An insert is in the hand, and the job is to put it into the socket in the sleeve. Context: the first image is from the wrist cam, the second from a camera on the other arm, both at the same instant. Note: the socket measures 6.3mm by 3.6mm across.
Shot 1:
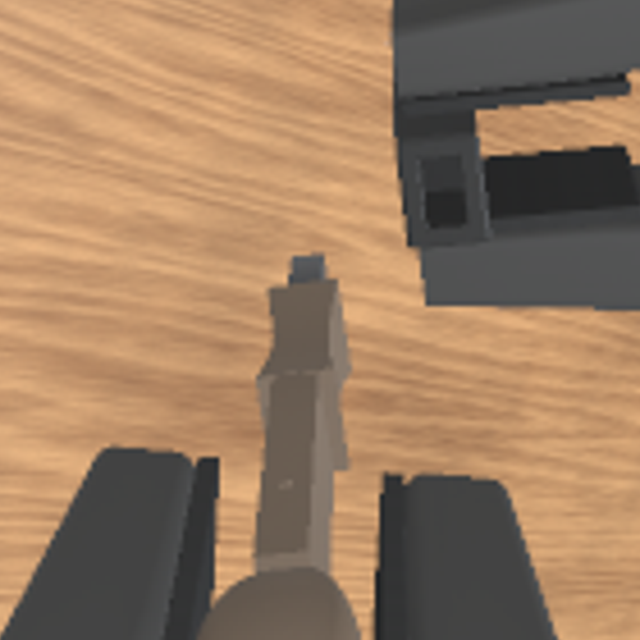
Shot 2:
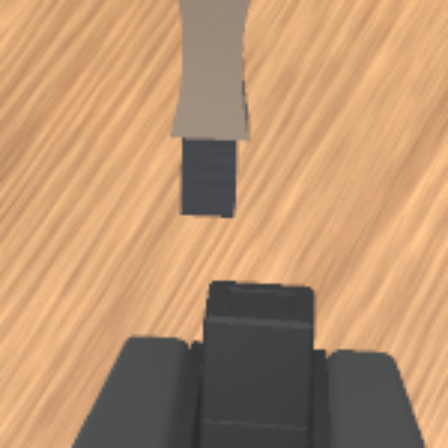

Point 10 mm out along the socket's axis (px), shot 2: (264, 197)
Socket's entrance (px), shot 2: (260, 300)
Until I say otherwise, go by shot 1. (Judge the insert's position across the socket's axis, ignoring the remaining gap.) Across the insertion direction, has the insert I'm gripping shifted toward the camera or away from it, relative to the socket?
It has shifted away from the camera.
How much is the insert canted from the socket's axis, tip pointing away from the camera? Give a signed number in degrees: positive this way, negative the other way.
0
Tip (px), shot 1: (312, 284)
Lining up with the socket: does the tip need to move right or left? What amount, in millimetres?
Right, 11.2 mm
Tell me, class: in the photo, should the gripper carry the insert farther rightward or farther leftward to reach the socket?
It should carry it farther rightward.
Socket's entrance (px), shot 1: (442, 192)
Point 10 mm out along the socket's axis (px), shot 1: (446, 237)
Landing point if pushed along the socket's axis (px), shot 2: (207, 237)
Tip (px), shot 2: (207, 210)
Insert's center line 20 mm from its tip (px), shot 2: (214, 21)
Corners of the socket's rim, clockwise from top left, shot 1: (418, 160), (459, 155), (467, 225), (426, 229)
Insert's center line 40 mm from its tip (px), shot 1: (295, 535)
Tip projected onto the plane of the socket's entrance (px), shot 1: (313, 271)
